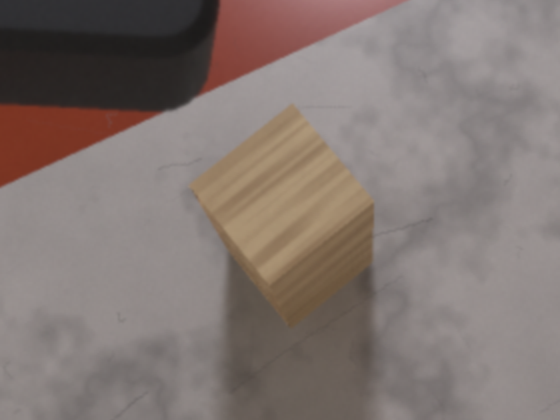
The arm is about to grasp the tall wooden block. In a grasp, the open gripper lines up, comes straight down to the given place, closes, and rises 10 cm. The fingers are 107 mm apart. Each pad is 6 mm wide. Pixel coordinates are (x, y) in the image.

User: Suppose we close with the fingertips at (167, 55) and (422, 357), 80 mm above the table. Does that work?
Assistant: Yes
